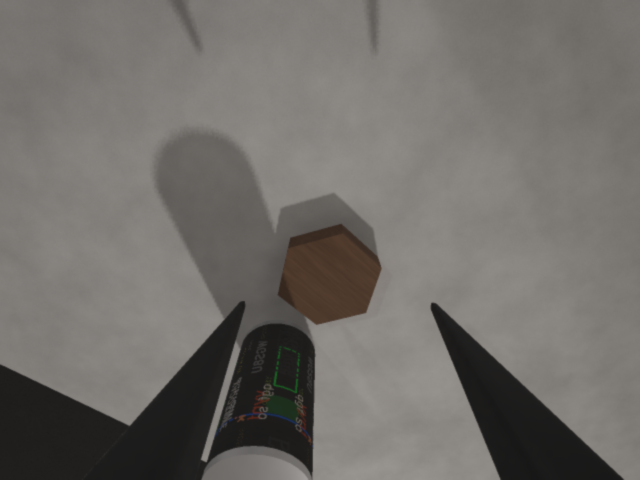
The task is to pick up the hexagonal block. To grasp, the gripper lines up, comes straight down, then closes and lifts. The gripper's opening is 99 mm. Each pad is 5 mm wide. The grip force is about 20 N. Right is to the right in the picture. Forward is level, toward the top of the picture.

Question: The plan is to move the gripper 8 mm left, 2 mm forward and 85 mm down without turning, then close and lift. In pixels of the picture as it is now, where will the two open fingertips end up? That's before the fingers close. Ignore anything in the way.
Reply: (255, 236) and (388, 237)

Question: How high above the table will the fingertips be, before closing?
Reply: 9 mm

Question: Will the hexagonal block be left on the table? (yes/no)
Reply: yes
